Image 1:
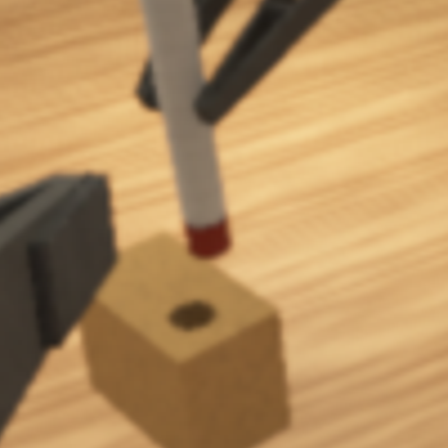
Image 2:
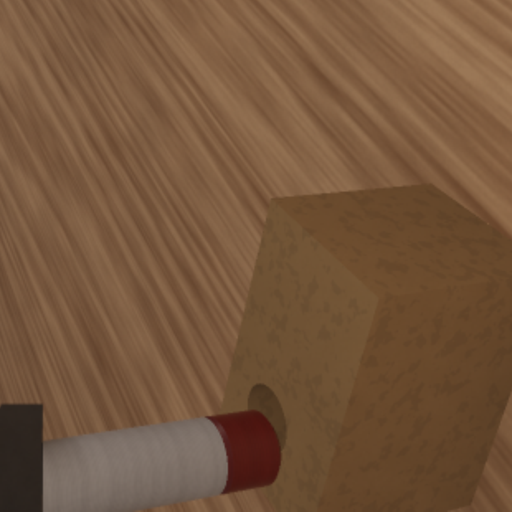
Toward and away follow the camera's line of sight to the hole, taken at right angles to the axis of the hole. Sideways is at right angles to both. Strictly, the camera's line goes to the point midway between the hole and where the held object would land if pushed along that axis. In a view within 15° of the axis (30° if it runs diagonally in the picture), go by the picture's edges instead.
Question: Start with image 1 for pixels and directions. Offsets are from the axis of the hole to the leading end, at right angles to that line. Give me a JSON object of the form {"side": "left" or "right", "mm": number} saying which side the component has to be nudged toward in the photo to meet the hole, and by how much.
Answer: {"side": "left", "mm": 6.1}
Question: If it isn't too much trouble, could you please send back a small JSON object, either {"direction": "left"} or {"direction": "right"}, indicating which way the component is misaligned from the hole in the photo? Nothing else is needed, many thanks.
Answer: {"direction": "right"}
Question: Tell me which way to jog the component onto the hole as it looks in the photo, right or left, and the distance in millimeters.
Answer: Left, 6.1 millimeters
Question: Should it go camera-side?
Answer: Yes.
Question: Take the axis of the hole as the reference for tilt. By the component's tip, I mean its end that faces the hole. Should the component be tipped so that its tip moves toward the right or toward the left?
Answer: Its tip should move toward the left.
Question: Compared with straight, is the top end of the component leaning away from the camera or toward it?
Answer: Away
